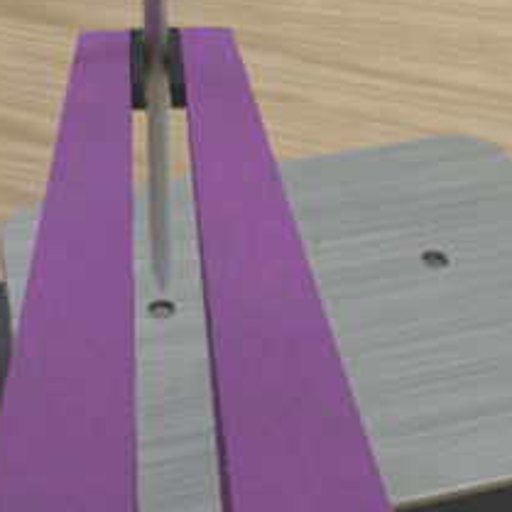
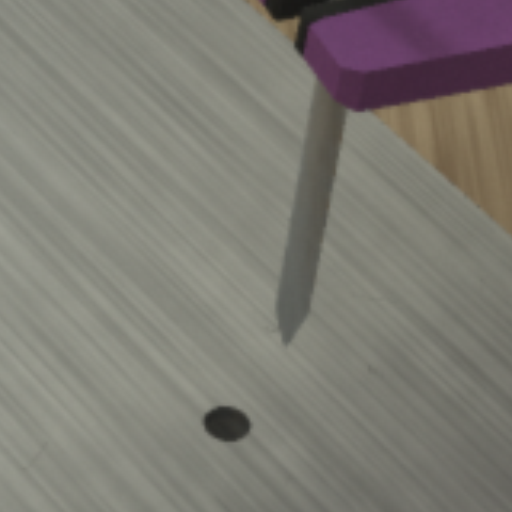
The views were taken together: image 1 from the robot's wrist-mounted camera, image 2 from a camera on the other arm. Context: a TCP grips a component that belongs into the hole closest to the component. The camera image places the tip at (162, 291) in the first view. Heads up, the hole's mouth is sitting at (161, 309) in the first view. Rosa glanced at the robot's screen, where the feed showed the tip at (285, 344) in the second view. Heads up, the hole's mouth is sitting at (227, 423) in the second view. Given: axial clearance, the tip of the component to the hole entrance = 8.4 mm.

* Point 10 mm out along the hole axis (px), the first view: (159, 260)
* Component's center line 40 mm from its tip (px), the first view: (156, 57)
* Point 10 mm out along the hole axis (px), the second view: (239, 348)
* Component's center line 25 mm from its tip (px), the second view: (323, 136)
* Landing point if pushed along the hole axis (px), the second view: (273, 407)
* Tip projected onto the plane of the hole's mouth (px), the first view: (163, 333)
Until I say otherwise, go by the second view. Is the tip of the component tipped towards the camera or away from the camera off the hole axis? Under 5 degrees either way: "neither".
neither
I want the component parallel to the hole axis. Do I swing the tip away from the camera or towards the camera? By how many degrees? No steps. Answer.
0 degrees
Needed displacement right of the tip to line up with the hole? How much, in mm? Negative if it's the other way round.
-3.9
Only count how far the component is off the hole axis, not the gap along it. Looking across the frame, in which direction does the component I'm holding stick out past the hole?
To the right.
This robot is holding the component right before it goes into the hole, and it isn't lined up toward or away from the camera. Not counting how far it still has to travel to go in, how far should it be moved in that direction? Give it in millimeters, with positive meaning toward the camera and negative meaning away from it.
+3.0 mm
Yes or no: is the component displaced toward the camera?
No
